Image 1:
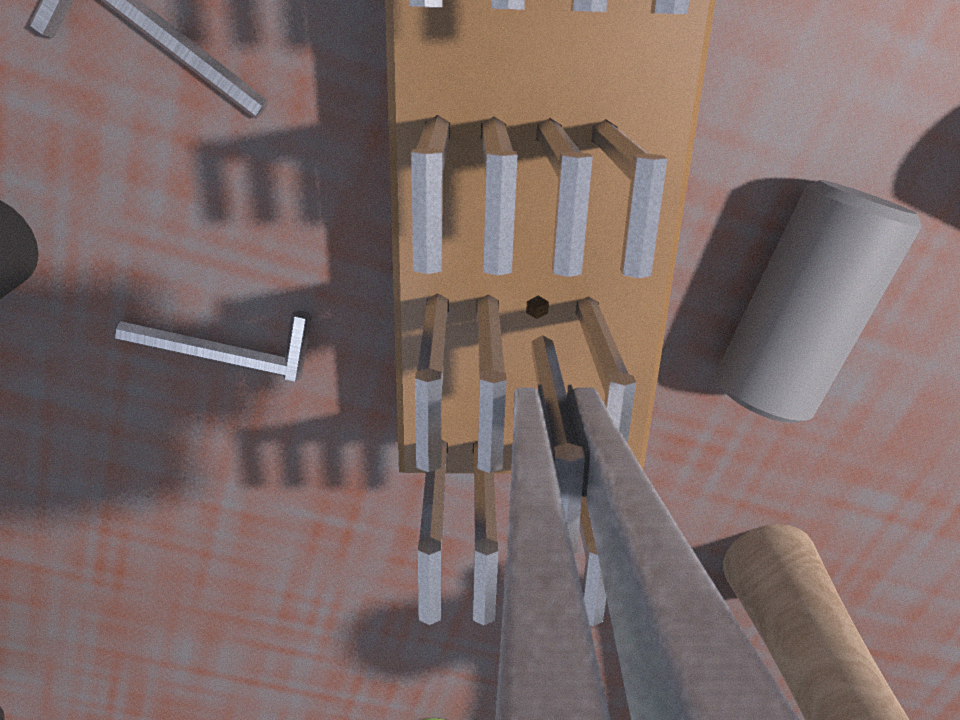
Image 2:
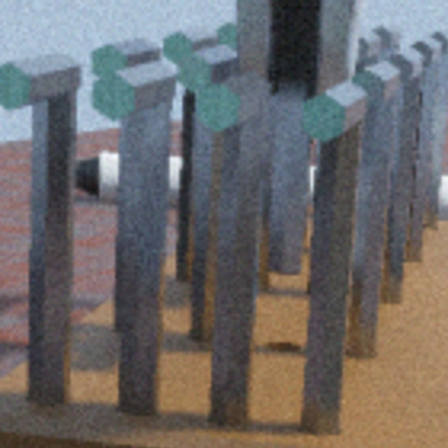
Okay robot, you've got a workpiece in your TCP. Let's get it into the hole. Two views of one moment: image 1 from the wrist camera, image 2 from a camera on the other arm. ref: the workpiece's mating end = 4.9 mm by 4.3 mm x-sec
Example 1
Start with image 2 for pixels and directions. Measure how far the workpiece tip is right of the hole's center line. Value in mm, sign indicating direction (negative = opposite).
-0.4

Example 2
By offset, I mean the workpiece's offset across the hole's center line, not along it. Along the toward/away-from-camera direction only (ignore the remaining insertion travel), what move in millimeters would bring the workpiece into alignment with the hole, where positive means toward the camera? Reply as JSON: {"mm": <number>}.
{"mm": -3.8}

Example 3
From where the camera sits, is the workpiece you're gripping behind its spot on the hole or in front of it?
In front
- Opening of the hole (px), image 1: (537, 307)
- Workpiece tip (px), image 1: (542, 345)
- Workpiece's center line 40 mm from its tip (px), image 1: (565, 456)
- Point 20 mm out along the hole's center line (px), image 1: (546, 347)
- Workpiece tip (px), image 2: (284, 272)
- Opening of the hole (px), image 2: (282, 346)
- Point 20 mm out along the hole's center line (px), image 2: (292, 200)
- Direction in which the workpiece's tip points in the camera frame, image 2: [-0.09, 0.96, 0.27]
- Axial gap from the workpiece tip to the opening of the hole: 11.0 mm
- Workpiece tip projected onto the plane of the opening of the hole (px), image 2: (279, 353)
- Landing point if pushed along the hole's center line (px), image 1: (537, 323)
